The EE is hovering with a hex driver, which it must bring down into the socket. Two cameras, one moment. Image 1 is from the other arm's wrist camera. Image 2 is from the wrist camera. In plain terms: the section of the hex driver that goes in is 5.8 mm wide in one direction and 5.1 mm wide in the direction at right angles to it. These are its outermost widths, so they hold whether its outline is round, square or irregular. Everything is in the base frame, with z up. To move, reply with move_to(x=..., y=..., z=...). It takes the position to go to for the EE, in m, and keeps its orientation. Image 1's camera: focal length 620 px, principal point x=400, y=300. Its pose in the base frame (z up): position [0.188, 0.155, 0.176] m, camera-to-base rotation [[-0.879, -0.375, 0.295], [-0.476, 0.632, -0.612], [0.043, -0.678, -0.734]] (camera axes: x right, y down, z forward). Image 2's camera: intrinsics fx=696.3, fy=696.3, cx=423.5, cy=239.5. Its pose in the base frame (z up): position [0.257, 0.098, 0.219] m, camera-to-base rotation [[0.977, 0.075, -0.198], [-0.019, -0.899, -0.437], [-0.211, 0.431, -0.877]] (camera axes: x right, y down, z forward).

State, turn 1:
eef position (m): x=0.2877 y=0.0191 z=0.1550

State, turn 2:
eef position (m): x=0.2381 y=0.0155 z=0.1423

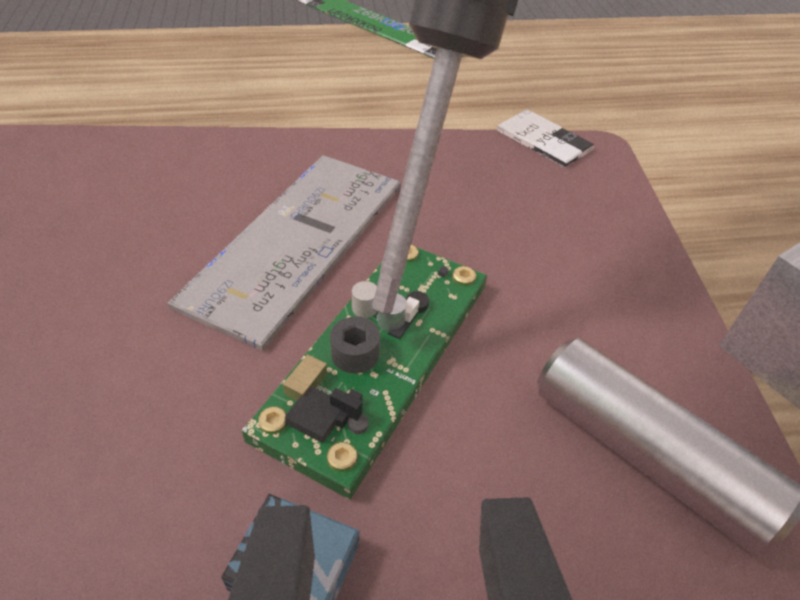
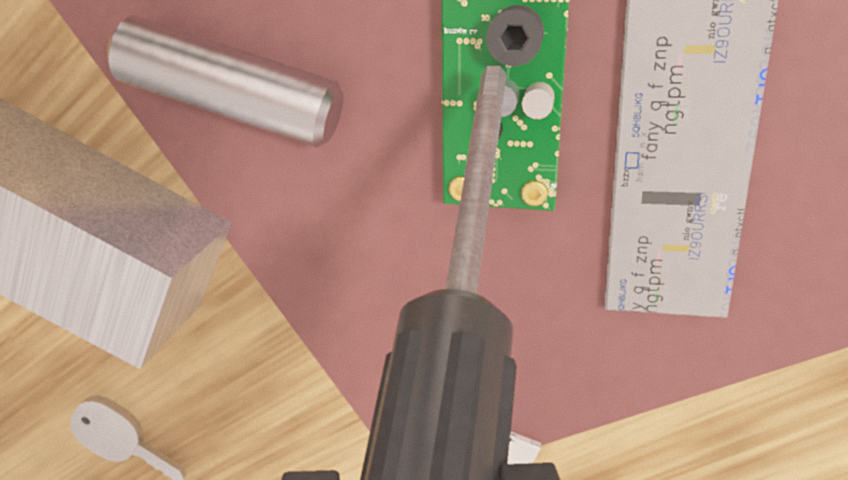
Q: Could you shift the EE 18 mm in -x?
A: move_to(x=0.2201, y=0.0155, z=0.1423)
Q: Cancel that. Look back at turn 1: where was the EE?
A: x=0.2877 y=0.0191 z=0.1550
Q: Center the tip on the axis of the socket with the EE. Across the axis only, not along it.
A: move_to(x=0.2419, y=0.0226, z=0.1423)
